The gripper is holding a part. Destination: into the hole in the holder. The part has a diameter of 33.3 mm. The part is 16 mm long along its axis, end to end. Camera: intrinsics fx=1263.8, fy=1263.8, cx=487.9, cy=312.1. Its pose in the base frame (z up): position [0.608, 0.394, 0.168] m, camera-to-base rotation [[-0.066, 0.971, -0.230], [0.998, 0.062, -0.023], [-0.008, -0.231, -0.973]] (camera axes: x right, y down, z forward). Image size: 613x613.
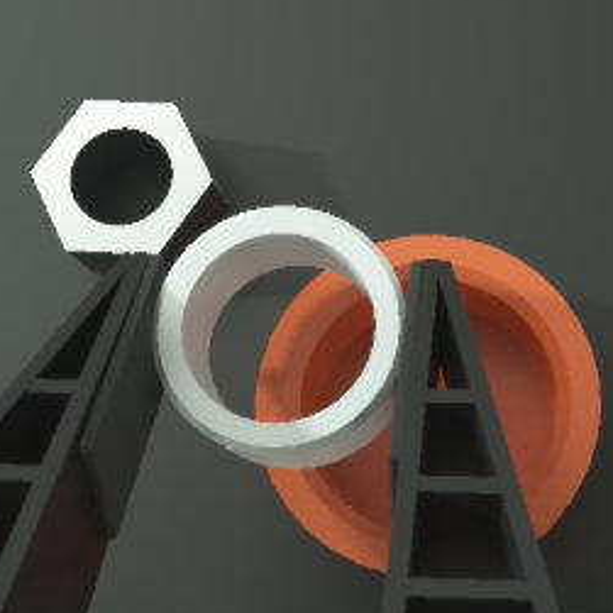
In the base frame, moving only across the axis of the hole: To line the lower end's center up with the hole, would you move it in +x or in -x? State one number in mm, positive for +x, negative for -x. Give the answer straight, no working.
5
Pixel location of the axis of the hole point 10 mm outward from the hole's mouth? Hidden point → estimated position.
(423,388)
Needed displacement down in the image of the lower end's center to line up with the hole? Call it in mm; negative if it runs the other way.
6
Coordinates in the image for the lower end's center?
(297,351)
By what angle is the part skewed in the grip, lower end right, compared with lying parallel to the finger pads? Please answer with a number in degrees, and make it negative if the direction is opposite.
0
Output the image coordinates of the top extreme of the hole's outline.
(429,275)
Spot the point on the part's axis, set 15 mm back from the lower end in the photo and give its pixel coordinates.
(279,328)
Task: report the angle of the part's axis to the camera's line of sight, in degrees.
15 deg
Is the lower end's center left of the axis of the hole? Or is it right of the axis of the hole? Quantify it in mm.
Left, 18 mm
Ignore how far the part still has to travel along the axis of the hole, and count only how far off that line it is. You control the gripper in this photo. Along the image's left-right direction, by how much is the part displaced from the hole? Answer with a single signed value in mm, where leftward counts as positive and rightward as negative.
+18 mm
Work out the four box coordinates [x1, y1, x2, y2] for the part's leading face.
[180, 239, 414, 468]
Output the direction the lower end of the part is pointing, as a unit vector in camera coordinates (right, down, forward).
[0.01, 0.23, 0.97]
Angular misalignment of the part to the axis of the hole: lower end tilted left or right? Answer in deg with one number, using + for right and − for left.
0
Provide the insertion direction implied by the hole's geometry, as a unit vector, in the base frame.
[0.00, 0.00, -1.00]
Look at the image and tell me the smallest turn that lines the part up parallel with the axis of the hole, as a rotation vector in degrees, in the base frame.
[0, 0, 0]
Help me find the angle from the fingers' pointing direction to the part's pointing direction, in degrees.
54 deg
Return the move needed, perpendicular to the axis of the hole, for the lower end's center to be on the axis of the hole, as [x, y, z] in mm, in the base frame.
[4.6, 18.4, 0.0]
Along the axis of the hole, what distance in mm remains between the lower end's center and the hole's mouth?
Unclear when looking along the axis: about 4 to 24 mm. A side view would help.
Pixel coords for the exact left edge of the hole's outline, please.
(297,400)
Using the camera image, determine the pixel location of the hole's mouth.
(427,400)
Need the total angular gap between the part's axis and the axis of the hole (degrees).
0 deg
